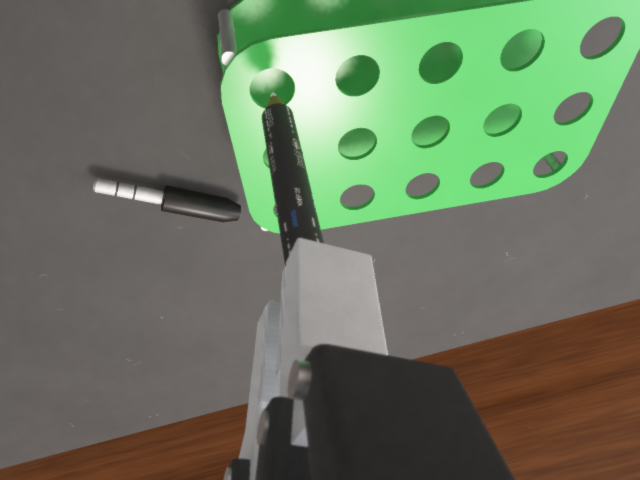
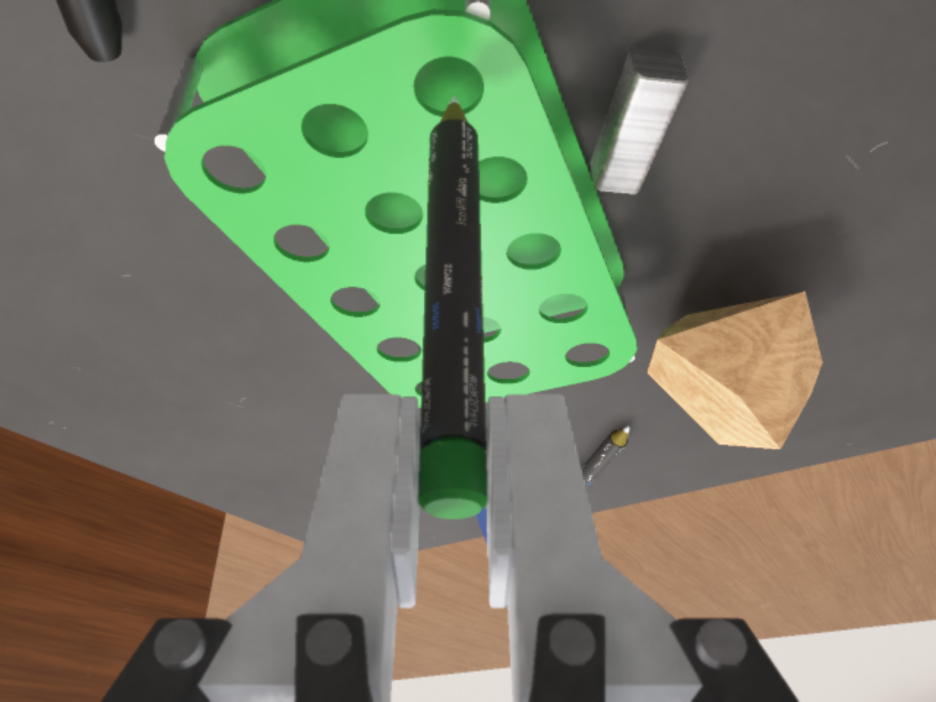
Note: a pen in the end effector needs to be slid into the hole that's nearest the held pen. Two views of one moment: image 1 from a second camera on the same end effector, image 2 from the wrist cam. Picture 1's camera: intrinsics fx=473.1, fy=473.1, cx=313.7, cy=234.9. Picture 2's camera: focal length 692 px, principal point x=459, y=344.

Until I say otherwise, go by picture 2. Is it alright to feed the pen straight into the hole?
Yes. It's lined up and straight, so slide it straight in.
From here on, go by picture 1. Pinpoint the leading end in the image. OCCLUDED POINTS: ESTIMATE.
x=272, y=93
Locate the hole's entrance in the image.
x=272, y=89
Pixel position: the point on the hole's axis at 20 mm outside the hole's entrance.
x=279, y=125
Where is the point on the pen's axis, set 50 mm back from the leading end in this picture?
x=294, y=202
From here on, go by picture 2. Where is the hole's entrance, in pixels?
x=448, y=88
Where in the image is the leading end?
x=454, y=98
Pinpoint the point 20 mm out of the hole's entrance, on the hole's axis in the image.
x=447, y=150
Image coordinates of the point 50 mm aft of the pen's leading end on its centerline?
x=453, y=283
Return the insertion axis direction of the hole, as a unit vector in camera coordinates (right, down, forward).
[0.00, -0.83, 0.56]
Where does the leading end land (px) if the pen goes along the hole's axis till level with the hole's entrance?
x=454, y=85
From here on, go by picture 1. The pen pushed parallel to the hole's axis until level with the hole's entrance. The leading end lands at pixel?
x=271, y=86
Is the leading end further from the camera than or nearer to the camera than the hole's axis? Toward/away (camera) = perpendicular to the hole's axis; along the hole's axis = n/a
Nearer
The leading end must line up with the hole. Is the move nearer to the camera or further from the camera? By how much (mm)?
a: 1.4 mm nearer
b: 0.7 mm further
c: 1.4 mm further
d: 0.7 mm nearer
c
